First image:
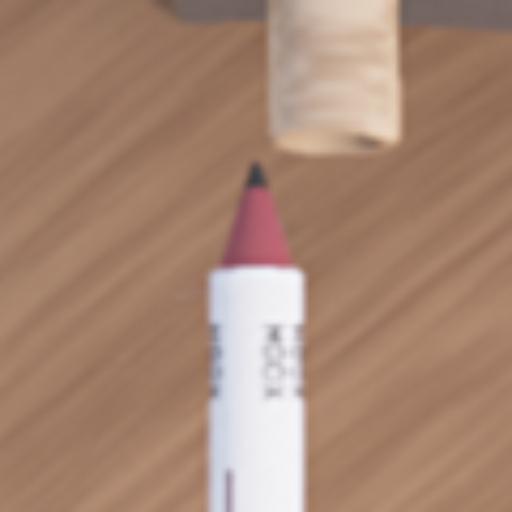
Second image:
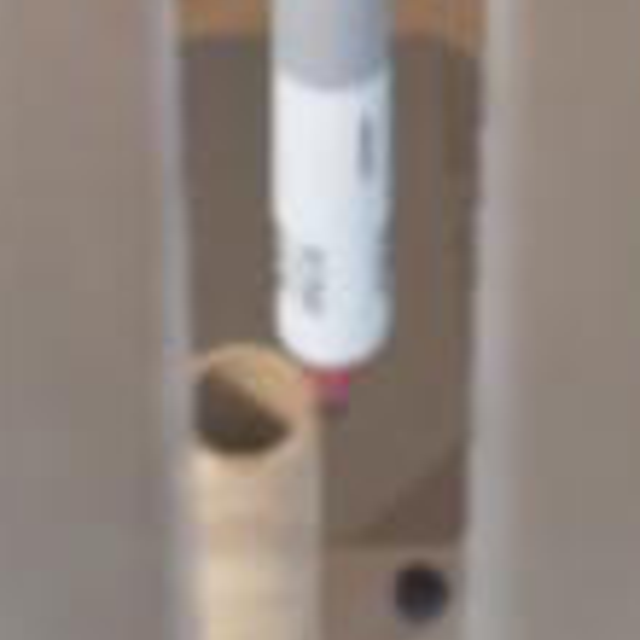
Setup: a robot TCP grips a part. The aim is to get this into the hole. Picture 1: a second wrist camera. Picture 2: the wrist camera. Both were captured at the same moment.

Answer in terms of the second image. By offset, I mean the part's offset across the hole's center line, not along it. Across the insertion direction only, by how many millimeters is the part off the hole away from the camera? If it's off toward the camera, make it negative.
-4 mm
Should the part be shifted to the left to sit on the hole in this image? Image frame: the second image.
Yes
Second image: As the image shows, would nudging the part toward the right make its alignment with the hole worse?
Yes
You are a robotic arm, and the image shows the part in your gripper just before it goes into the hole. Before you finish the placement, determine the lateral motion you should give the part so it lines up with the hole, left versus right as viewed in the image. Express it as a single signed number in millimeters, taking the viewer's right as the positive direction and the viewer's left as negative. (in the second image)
-8 mm
